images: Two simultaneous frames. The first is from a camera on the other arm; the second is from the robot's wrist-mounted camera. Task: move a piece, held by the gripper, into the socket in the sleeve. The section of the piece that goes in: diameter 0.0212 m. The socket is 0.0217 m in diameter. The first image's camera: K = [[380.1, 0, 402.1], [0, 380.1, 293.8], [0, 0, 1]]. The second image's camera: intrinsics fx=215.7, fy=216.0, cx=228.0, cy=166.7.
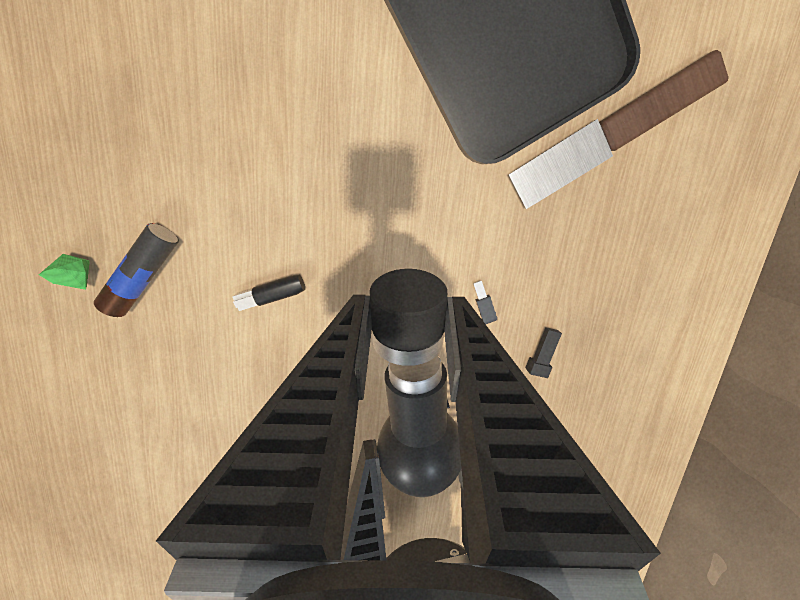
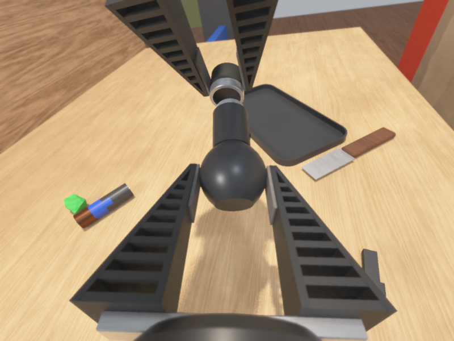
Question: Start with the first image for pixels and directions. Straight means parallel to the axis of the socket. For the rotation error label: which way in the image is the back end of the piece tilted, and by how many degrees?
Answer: Right, 4°
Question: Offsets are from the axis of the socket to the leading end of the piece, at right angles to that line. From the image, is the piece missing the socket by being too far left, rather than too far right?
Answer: No
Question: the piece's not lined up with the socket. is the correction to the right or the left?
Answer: to the left
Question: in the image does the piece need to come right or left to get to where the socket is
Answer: left
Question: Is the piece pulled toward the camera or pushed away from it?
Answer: pulled
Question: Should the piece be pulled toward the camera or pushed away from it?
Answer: pushed
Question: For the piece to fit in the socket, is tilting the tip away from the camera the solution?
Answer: No
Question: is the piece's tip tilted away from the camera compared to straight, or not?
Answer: yes
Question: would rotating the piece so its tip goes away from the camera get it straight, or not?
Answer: no
